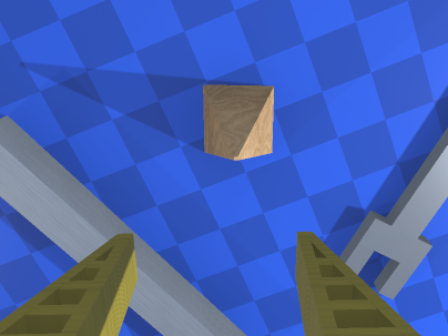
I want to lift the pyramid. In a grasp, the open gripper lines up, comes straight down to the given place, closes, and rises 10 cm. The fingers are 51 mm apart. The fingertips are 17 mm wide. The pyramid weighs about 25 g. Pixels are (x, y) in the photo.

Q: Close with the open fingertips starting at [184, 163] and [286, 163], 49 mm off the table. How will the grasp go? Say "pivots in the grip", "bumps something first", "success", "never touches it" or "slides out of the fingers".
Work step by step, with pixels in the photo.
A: Way in: clear.
The fingers overlap it by 18 mm from their tips.
Width at the pads: 12 mm
Once gripped, the pads press on it about 15° from head-on.
Weight: about 25 g
Center of mass: [238, 127], 4 mm horizontally from the middle of where it's gripped
The pads can hold that.
Answer: success
